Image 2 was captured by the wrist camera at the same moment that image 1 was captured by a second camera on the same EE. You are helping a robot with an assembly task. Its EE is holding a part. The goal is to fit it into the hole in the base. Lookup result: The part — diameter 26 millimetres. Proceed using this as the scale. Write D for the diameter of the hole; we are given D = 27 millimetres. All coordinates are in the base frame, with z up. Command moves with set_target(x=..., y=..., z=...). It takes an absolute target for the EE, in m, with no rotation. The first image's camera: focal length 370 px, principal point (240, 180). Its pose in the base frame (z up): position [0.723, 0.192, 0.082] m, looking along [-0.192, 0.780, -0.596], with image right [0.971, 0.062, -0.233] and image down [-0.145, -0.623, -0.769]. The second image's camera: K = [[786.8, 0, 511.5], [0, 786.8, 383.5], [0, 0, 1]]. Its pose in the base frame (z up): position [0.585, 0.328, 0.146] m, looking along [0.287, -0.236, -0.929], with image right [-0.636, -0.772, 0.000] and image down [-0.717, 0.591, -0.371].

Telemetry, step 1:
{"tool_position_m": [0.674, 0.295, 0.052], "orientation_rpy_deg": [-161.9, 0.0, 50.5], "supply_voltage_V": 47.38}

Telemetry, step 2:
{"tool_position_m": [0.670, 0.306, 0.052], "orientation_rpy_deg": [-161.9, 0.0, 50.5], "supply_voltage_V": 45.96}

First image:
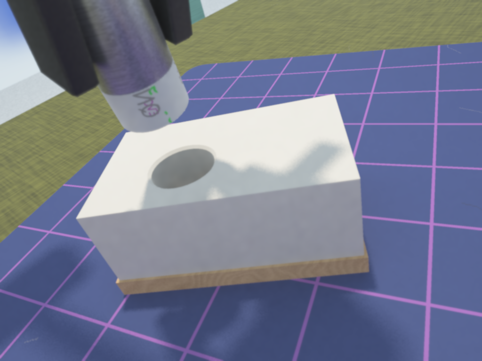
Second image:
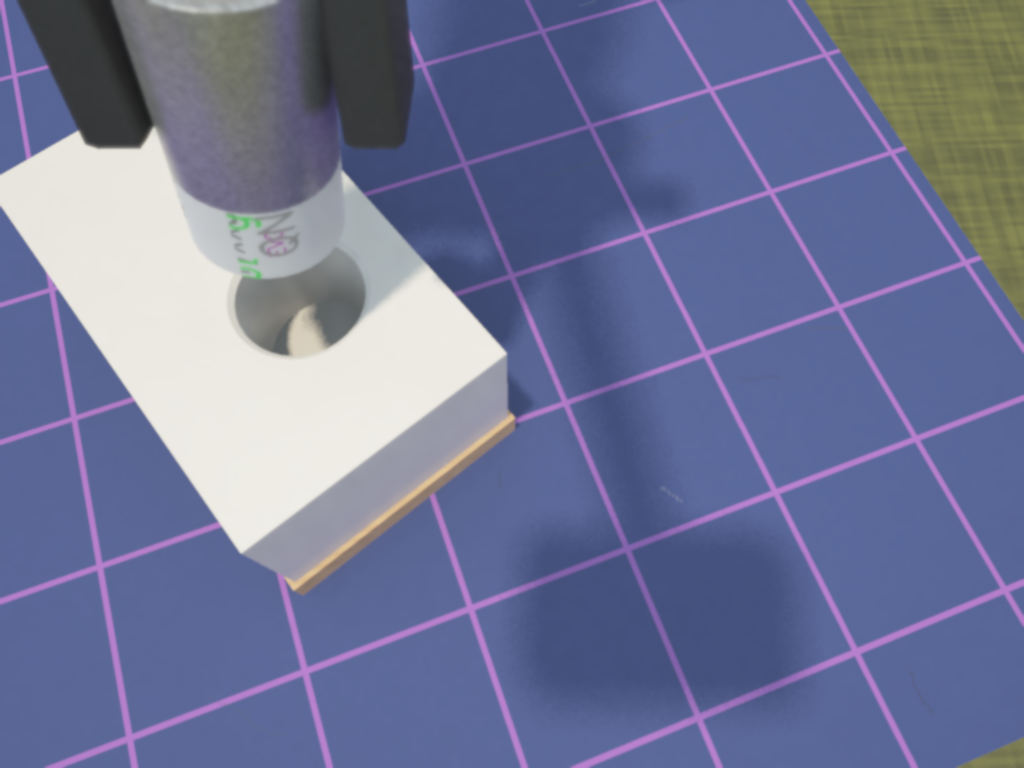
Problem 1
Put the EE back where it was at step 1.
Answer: set_target(x=0.674, y=0.295, z=0.052)
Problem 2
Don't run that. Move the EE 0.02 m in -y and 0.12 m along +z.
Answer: set_target(x=0.670, y=0.286, z=0.172)
